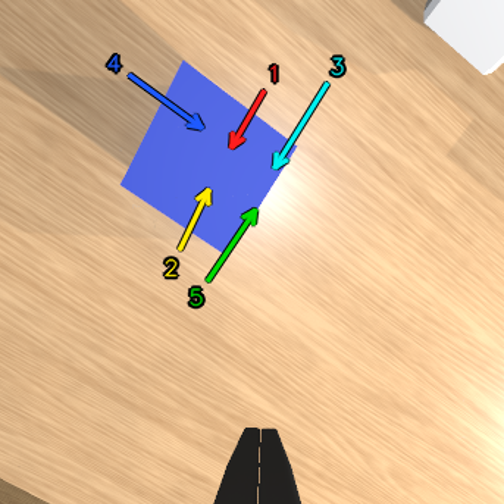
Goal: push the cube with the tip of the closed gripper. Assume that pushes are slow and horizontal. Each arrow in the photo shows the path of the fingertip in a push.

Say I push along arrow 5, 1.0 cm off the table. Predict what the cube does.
It slides, and turns counterclockwise by about 40° (seen from above).

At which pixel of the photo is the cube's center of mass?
(214, 168)

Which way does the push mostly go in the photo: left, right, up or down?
up

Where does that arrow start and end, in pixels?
From (208, 280) to (255, 210)
